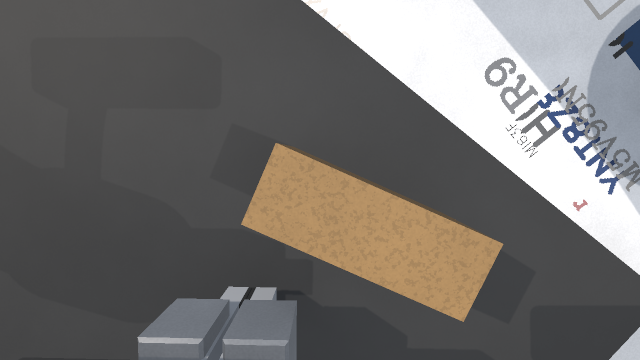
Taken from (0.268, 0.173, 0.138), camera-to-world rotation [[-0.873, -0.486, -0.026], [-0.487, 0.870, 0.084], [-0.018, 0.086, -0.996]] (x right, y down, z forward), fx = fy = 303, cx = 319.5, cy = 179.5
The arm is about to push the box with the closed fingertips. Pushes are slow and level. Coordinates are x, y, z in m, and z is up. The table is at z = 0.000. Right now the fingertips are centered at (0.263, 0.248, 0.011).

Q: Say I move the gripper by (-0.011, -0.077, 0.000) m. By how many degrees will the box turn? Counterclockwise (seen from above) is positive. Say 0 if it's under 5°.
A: -55

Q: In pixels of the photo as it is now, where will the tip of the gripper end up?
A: (362, 168)

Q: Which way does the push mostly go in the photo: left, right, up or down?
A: up

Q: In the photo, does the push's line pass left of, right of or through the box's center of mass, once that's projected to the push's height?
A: Left of it

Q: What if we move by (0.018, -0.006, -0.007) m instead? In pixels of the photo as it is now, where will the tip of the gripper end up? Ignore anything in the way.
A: (228, 273)
